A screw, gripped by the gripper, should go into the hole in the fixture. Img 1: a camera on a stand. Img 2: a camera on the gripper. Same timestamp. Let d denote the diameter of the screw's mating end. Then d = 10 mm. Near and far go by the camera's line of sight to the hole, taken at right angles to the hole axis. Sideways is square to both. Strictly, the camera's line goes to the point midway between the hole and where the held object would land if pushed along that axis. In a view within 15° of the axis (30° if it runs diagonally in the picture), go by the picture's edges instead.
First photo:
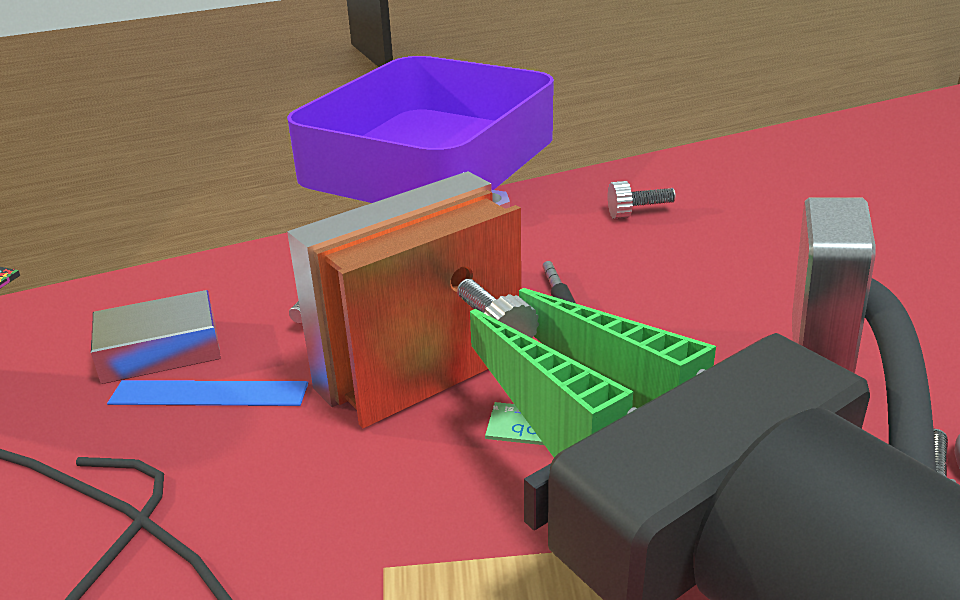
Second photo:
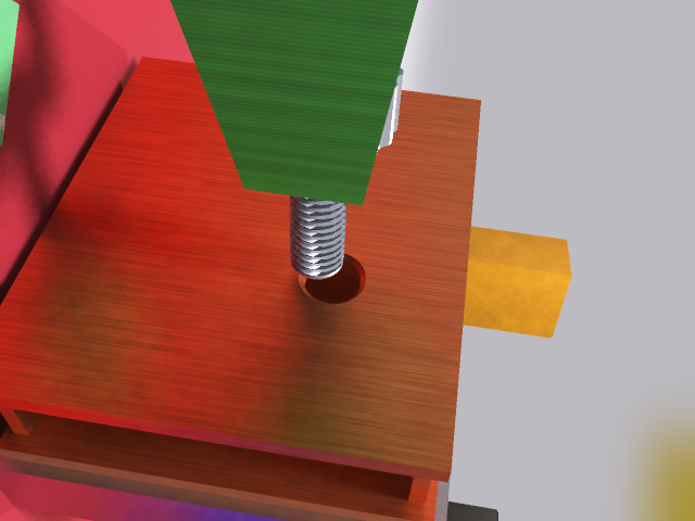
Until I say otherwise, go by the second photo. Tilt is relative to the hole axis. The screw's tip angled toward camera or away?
toward

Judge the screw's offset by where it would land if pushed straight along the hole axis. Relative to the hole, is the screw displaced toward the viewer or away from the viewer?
Away from the viewer

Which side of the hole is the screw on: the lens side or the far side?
the far side

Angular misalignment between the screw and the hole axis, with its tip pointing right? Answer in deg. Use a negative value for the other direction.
-1
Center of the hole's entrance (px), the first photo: [461, 279]
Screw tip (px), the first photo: [465, 288]
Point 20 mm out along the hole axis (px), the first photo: [488, 297]
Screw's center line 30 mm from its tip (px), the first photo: [501, 318]
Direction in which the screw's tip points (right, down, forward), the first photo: [-0.52, -0.44, 0.73]
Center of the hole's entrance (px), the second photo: [332, 277]
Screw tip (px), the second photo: [316, 261]
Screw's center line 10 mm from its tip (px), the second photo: [317, 221]
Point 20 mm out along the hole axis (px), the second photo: [334, 202]
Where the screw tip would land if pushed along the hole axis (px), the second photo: [316, 273]
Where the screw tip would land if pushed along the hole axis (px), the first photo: [461, 285]

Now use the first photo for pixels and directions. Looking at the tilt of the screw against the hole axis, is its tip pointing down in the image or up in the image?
Up

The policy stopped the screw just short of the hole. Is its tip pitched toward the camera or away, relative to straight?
Its tip is pitched away from the camera.

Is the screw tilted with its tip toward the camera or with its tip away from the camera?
It's tilted 4° with its tip away from the camera.
